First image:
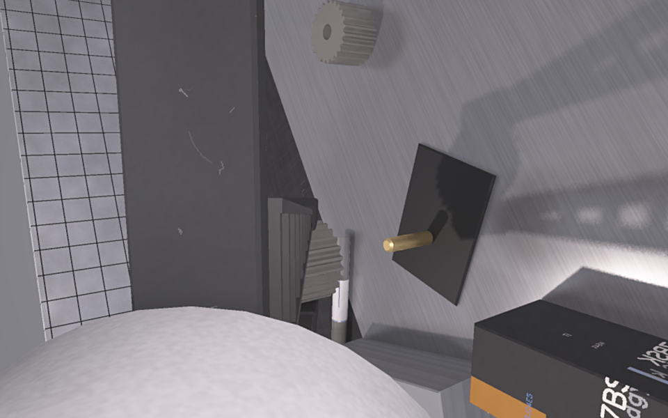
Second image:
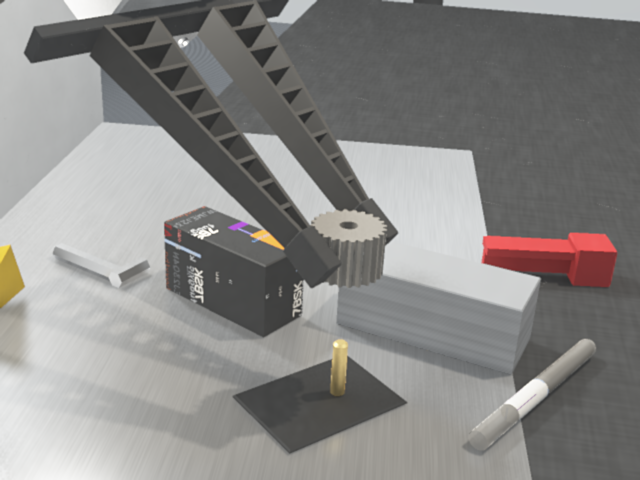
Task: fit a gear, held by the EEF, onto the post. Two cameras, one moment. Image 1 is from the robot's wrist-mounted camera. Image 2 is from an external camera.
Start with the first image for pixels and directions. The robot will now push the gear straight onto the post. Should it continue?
Yes. It's lined up and straight, so push it straight on.
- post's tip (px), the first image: (386,245)
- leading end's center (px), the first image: (320,257)
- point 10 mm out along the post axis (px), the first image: (367,249)
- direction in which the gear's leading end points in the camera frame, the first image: [0.81, -0.09, 0.58]
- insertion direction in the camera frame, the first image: [0.81, -0.10, 0.58]
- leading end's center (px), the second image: (345,269)
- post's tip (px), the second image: (340,342)
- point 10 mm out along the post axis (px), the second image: (342,320)
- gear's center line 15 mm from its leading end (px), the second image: (348,235)
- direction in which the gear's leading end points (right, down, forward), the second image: [-0.05, 0.90, 0.44]
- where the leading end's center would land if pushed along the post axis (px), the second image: (340,342)
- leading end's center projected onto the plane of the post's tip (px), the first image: (386,245)

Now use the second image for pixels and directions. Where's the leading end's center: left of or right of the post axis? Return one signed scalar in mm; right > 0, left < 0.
0.0
